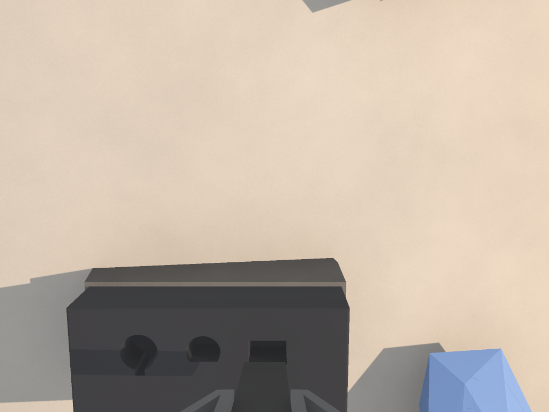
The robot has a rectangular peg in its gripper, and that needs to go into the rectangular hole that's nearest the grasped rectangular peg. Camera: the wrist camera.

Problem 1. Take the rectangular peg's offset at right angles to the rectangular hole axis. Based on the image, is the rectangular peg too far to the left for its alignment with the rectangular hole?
Yes

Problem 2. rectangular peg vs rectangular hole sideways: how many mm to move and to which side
1 mm, right

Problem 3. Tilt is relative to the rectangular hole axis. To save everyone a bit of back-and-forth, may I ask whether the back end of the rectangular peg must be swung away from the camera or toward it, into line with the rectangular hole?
Away

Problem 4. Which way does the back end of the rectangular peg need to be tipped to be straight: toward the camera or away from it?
The back end needs to be tipped away from the camera.

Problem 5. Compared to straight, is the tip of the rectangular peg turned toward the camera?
No
